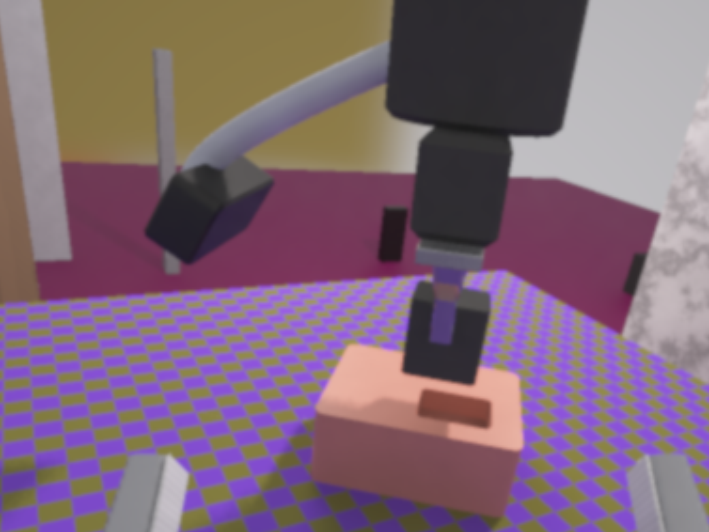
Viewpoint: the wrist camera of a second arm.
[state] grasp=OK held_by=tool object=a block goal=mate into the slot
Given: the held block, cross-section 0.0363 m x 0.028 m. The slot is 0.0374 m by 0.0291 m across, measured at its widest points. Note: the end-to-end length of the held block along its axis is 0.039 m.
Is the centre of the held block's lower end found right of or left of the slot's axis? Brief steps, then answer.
Bottom at [439, 367], slot at [455, 407]
Gap along the axis ≈ 20.6 mm
Pushed straight in, it lands at [433, 403]
Its miss has a component of 22.1 px left
Scale that way ≈ 1.98 px/mm
Offset = 22.1 / 1.98 = 11.2 mm
=> left
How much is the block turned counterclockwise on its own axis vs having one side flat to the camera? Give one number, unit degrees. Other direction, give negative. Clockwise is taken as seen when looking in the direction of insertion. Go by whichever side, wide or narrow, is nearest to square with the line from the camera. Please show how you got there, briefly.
Across its bottom, its midline runs from [405, 361] to [474, 374]
Square to the camera, that would run from [405, 361] to [474, 374]
So it's rolled about 0°
=> 0
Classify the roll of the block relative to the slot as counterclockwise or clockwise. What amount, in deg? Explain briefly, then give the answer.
Across its bottom, its midline runs from [405, 361] to [474, 374]
Matched to the slot, that would run from [405, 361] to [474, 374]
So it's rolled about 0°
=> 0°
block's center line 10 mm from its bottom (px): [442, 349]
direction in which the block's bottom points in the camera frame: [-0.13, 0.89, 0.44]
